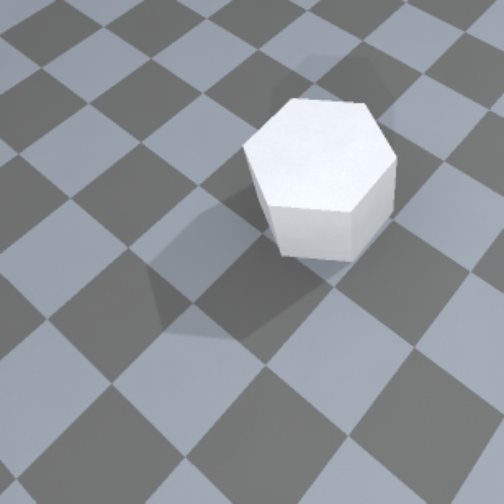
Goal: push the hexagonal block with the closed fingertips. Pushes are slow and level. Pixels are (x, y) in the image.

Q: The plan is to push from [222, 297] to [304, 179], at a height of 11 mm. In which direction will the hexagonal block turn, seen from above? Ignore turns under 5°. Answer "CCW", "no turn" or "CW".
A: CW
